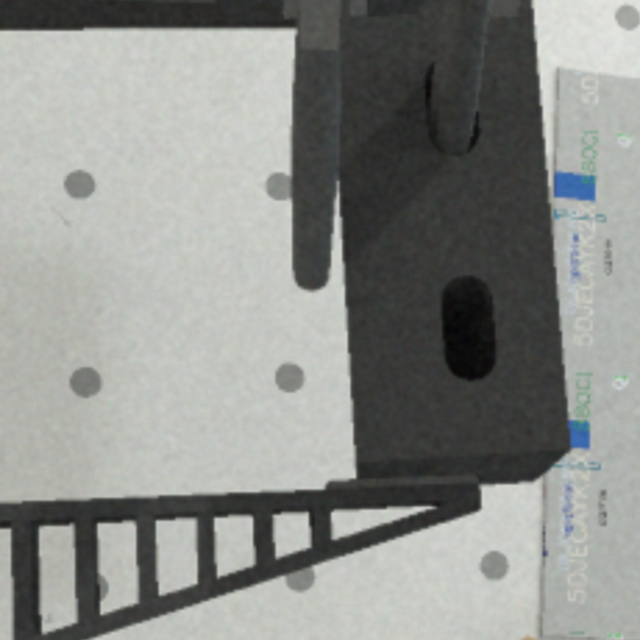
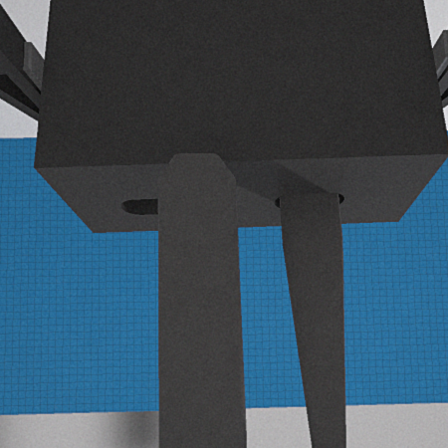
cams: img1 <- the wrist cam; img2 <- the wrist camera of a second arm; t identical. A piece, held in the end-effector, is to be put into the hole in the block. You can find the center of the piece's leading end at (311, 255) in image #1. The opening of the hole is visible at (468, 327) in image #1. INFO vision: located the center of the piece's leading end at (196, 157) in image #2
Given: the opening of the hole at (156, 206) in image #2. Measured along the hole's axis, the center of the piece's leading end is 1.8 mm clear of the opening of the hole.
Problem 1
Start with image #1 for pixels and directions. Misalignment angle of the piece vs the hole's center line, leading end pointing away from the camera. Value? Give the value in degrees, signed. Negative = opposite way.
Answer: -1

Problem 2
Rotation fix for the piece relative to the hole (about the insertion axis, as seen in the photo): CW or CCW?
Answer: CCW

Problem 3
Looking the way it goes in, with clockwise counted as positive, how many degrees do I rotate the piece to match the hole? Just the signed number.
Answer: -5

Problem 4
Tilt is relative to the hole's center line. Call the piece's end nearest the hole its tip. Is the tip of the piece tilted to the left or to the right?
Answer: The tip is tilted to the left.

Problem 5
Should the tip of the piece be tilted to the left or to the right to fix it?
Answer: The tip should be tilted to the right.

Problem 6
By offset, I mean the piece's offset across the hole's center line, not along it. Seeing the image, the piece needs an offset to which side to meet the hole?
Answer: The right

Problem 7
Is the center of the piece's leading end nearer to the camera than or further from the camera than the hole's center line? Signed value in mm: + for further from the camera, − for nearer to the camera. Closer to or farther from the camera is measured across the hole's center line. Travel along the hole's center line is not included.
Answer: 7.8

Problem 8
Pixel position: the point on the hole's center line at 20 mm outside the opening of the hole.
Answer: (482, 288)

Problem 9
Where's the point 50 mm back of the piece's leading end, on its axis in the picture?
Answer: (316, 95)

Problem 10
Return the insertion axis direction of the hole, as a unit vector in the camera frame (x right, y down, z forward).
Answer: [-0.02, 0.14, 0.99]

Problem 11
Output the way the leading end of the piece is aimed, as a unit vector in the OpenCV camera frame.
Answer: [-0.07, 0.15, 0.99]

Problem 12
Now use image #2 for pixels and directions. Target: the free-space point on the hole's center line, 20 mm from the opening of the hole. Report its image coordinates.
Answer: (155, 299)

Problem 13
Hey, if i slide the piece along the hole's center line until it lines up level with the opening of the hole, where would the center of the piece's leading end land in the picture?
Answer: (196, 148)

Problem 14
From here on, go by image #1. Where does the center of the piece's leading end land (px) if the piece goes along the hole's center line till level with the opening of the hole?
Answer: (312, 259)

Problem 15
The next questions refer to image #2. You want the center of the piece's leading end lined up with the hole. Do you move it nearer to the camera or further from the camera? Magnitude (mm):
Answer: further, 22.4 mm

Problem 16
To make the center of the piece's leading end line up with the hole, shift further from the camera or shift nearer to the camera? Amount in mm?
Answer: further, 22.4 mm
